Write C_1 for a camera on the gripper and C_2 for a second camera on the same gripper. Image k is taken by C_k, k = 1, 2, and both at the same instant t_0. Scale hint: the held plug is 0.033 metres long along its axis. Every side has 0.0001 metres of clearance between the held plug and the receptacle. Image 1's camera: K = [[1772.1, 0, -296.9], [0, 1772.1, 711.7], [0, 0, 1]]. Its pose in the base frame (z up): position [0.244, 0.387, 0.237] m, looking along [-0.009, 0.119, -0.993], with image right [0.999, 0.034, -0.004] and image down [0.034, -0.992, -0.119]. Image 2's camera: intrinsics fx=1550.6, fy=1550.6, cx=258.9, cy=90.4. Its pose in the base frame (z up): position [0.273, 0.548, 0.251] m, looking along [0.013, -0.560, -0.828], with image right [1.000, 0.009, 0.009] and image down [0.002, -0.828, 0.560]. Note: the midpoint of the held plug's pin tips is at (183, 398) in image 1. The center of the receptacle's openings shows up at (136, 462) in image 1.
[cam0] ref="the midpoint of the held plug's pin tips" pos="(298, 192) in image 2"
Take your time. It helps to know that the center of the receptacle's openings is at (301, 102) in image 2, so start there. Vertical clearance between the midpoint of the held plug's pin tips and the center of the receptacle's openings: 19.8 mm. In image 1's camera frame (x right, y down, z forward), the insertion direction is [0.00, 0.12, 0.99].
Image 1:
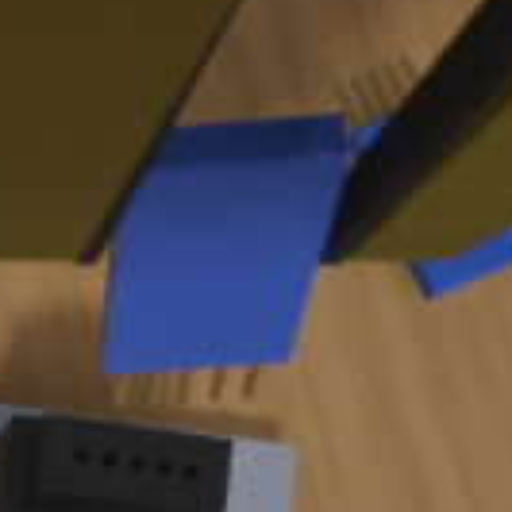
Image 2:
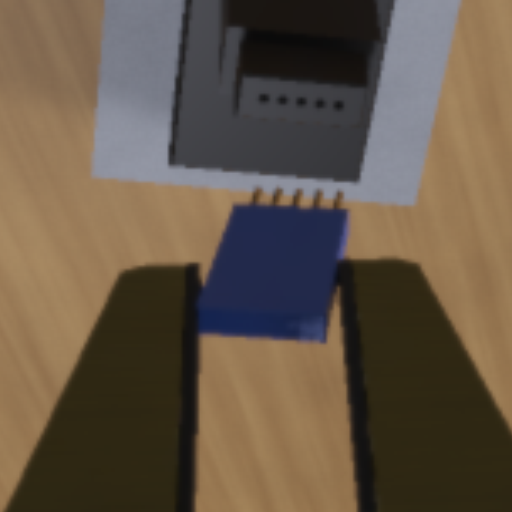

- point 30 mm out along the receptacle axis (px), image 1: (232, 358)
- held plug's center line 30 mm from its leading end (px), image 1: (229, 168)
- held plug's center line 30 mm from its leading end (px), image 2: (264, 312)
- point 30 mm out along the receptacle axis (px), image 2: (309, 245)
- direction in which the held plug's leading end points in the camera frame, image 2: [0.15, -0.37, 0.92]
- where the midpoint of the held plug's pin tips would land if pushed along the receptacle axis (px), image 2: (294, 101)
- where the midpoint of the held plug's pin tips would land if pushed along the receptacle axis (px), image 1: (126, 462)
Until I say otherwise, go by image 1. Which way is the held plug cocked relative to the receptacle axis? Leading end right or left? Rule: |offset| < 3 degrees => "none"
right
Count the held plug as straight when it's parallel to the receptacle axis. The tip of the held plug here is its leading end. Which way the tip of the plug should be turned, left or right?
It should be turned to the left.
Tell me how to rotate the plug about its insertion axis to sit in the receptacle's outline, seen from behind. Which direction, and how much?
Clockwise, 8 degrees
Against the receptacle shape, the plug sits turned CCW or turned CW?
CCW
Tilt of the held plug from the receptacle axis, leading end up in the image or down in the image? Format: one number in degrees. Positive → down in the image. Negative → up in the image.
12
